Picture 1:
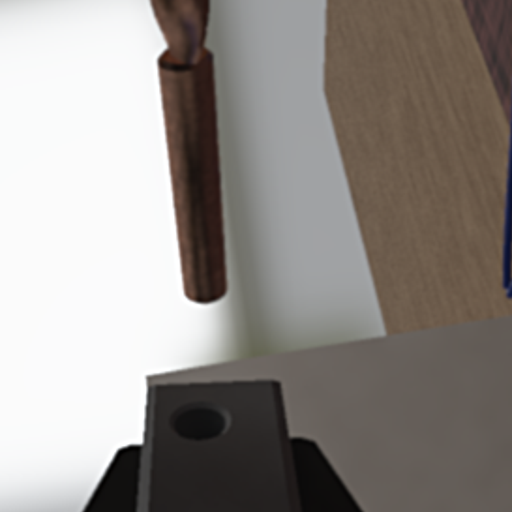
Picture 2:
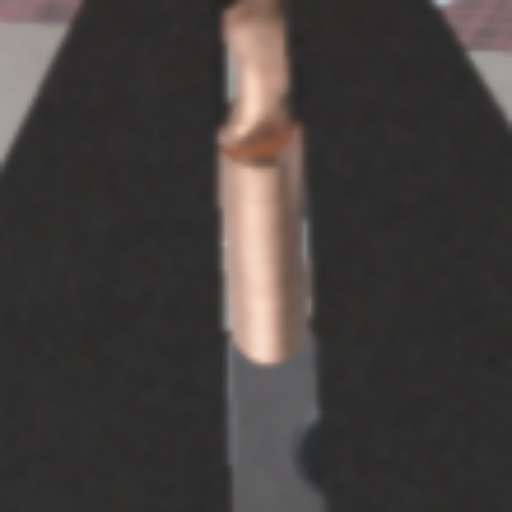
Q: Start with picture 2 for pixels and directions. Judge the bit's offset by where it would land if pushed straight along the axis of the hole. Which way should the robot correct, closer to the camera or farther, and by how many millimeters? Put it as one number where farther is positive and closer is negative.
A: -2.2 mm
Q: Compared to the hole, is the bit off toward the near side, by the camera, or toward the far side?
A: Toward the far side, 2.2 mm.
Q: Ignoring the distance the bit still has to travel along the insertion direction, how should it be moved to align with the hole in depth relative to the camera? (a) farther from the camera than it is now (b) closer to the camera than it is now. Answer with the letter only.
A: b
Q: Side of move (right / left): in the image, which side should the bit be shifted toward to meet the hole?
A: Right
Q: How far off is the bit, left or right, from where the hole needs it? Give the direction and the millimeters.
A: 1.5 mm left
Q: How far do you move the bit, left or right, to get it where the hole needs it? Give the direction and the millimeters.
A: 1.5 mm right
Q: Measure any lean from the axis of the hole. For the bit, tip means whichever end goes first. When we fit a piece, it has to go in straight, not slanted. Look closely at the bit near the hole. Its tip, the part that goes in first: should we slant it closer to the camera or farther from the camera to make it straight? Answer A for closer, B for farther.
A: A
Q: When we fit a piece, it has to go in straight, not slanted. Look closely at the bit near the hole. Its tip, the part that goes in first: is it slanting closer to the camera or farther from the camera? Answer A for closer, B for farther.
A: B
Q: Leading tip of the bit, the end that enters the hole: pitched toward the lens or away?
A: Away
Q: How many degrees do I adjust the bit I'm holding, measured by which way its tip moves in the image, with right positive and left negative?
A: 9°
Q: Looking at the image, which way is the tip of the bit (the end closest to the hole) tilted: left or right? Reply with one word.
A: left
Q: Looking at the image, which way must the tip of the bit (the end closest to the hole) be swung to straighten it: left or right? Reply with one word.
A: right
